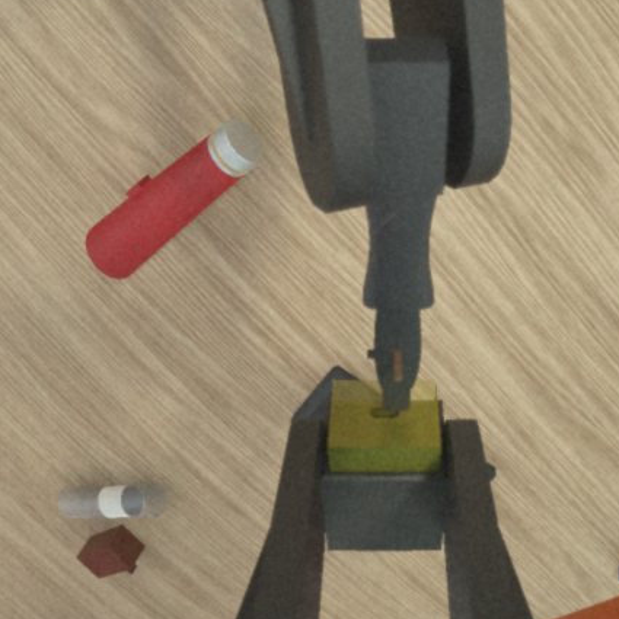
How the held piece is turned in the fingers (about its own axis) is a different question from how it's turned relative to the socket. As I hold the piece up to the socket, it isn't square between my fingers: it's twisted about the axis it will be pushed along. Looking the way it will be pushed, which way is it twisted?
Clockwise
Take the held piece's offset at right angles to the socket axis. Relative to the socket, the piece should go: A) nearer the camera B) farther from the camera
B
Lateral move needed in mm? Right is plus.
-1.9 mm
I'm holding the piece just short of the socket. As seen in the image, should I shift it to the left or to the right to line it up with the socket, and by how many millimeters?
To the left, 1.9 mm
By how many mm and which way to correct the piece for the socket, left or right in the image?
1.9 mm left
